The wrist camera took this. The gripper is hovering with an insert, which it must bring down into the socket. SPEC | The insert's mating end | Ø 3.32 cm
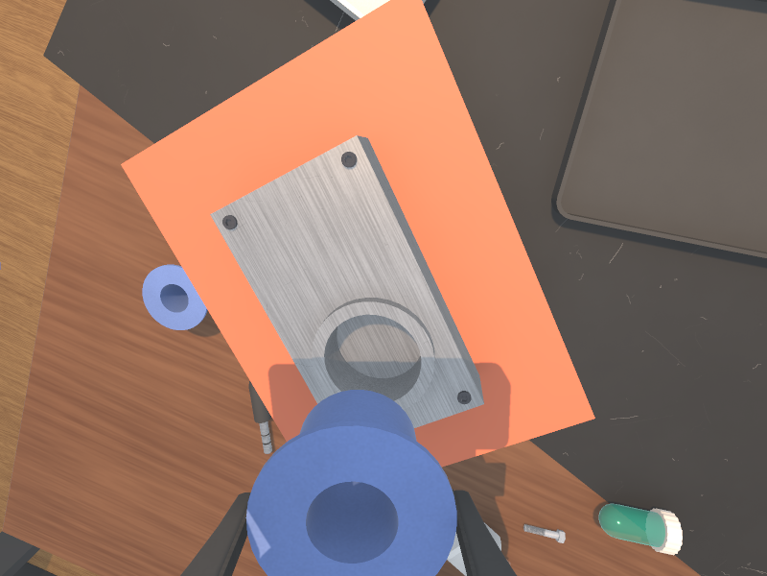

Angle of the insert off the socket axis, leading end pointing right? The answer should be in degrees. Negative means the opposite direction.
-6.4
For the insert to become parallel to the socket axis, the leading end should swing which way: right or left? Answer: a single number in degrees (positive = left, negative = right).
-6.4
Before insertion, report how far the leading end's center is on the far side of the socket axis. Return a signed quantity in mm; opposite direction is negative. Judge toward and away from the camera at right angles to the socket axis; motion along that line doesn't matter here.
7.7
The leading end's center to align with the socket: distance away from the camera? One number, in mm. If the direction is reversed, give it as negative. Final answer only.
-7.7
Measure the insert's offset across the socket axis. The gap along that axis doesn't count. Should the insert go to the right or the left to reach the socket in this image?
The left
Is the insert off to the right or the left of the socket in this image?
The right
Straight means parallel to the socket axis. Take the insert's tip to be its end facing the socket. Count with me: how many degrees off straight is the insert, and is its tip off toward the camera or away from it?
8.4 degrees, away from the camera.
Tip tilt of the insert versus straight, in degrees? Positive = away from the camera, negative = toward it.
+8.4°
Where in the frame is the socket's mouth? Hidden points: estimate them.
(372, 360)
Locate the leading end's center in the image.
(357, 444)
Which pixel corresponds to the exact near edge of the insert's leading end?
(373, 391)
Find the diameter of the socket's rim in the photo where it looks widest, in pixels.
98 px
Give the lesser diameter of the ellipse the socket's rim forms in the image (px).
88 px
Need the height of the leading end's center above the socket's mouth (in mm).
36.0 mm
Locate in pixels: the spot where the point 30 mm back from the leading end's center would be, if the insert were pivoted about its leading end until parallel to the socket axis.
(332, 530)
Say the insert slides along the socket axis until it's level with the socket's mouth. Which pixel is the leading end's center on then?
(376, 382)
